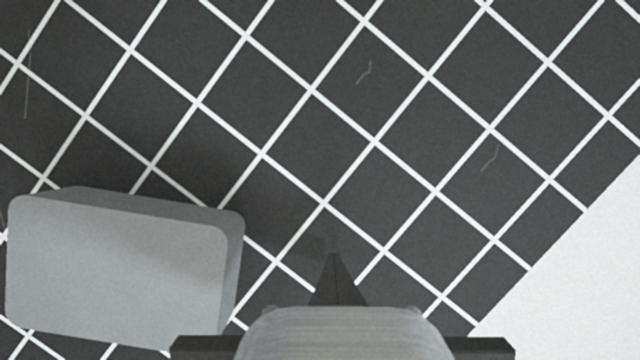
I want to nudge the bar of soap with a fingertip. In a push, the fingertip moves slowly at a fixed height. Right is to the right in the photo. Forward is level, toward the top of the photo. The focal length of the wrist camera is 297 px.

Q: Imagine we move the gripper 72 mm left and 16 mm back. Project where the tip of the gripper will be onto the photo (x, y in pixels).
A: [181, 293]

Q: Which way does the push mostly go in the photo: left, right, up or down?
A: left

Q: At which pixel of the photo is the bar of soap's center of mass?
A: [134, 265]

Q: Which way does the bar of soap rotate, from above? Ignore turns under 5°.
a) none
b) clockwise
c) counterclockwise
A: b

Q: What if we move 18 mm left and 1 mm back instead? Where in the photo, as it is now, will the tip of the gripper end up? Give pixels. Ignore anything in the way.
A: [295, 265]

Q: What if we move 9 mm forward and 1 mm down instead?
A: [333, 244]

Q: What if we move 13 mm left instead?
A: [305, 262]

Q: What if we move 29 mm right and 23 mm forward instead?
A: [397, 214]
